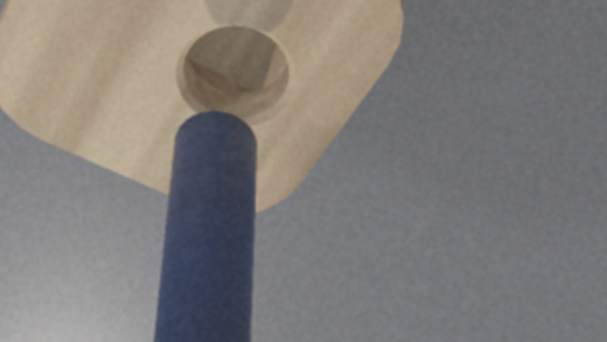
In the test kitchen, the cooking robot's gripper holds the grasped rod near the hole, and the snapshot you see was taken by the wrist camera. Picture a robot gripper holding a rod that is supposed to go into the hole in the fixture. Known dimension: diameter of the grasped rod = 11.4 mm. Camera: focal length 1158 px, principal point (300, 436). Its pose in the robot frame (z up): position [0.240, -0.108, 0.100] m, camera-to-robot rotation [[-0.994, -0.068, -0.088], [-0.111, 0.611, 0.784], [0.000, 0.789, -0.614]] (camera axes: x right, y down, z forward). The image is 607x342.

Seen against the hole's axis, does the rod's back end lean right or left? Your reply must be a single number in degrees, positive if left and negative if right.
0
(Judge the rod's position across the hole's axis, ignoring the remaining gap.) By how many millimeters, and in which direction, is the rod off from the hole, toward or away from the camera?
4.3 mm away from the camera
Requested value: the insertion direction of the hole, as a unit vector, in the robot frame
[0.00, 0.00, -1.00]
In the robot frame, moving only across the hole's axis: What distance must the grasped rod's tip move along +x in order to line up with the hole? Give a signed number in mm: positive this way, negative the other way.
-2.2
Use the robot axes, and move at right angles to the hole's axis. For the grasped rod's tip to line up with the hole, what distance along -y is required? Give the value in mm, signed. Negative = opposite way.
4.3
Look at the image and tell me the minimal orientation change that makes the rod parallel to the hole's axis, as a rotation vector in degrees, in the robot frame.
[0, 0, 0]
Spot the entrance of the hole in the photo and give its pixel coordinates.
(236, 77)
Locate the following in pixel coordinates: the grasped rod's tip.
(216, 142)
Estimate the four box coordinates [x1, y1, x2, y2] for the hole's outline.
[183, 30, 288, 121]
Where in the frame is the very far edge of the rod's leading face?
(214, 172)
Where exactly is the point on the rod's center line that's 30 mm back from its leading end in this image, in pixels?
(205, 300)
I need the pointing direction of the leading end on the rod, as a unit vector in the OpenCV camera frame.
[0.00, -0.79, 0.61]
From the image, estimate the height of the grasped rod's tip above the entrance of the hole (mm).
9.2 mm
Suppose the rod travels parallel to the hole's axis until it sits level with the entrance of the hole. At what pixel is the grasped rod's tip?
(219, 101)
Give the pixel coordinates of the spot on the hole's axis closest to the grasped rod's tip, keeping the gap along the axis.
(233, 118)
